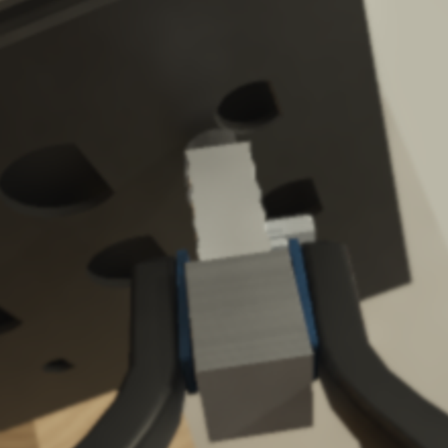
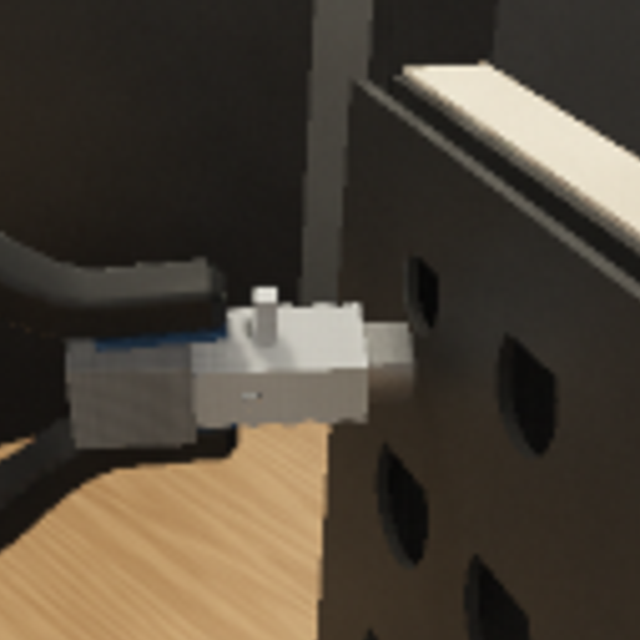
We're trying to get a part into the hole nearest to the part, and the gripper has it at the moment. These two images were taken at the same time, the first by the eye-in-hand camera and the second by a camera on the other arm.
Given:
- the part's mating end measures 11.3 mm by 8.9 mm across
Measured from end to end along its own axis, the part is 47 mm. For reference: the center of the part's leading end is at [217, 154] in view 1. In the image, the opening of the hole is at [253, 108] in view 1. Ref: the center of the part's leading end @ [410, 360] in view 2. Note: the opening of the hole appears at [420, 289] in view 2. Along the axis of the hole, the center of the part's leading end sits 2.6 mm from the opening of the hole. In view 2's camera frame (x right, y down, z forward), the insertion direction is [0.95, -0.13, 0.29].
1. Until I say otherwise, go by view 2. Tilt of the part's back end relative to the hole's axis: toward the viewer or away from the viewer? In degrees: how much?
15 deg away

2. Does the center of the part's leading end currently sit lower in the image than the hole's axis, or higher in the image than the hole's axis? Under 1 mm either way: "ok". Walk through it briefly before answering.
Leading end at [410, 360], hole at [420, 289]
Gap along the axis ≈ 2.6 mm
Pushed straight in, it lands at [427, 358]
Its miss has a component of 69.6 px toward the bottom of the picture
Scale that way ≈ 7.17 px/mm
Offset = 69.6 / 7.17 = 9.7 mm
Answer: Lower

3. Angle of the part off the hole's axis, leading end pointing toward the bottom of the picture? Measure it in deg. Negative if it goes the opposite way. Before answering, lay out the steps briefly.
Leading end at [410, 360]
30 mm back along its center line: [196, 368]
If it were straight, that would be at [205, 380]
The difference has a component of 11.8 px toward the top of the picture
At about 7.32 px/mm, that's 11.8 / 7.32 = 1.6 mm
Its back end leans asin(1.6 / 30) = 3° that way, so its leading end points toward the bottom of the picture
Answer: 3

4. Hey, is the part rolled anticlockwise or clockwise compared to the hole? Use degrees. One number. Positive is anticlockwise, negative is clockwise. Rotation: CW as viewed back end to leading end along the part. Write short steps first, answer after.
Across its leading end, its midline runs from [408, 383] to [411, 336]
Matched to the hole, that would run from [409, 387] to [411, 332]
So it's rolled about 14° clockwise
Answer: -14
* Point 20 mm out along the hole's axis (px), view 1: [289, 208]
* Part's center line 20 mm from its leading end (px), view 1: [231, 240]
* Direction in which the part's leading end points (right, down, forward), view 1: [-0.13, -0.67, 0.73]
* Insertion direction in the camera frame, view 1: [-0.26, -0.81, 0.53]
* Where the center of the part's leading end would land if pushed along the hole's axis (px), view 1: [213, 141]
